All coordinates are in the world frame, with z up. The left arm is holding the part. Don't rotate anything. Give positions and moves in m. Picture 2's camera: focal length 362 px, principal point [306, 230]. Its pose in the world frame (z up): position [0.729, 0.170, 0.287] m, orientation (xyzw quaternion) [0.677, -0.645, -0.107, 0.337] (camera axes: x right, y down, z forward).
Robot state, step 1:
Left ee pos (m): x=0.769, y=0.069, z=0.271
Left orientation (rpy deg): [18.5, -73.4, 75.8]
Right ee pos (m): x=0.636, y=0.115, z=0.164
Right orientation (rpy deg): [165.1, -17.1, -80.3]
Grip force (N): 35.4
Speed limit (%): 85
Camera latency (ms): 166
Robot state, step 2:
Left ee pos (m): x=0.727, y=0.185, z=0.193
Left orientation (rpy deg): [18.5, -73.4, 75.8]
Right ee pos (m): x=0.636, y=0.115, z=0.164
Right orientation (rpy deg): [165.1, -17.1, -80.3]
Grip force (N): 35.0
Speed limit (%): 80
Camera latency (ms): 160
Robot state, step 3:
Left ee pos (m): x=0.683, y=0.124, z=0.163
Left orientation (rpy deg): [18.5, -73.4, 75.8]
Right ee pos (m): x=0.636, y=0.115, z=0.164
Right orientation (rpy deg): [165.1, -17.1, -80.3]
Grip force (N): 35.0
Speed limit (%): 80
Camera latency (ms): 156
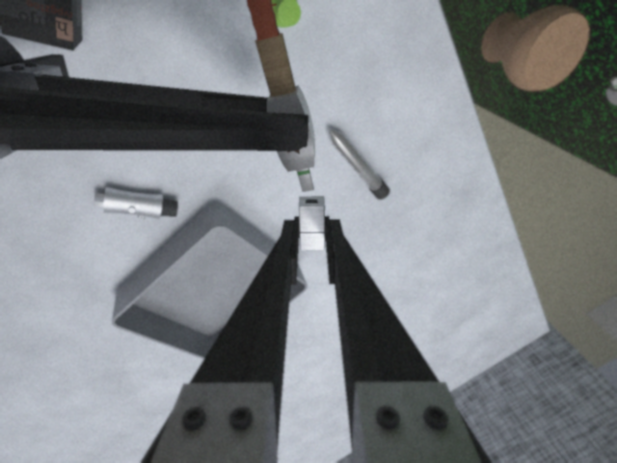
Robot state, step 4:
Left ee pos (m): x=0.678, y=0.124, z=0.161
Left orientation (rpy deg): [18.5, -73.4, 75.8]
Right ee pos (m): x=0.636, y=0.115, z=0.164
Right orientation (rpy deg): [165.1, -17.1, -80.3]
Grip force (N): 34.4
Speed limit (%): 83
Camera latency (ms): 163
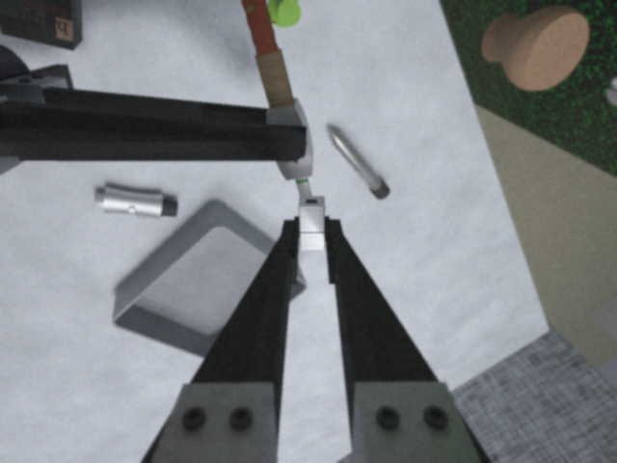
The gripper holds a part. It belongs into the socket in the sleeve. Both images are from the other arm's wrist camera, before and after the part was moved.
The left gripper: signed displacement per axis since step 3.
x=-0.005, y=0.000, z=-0.002
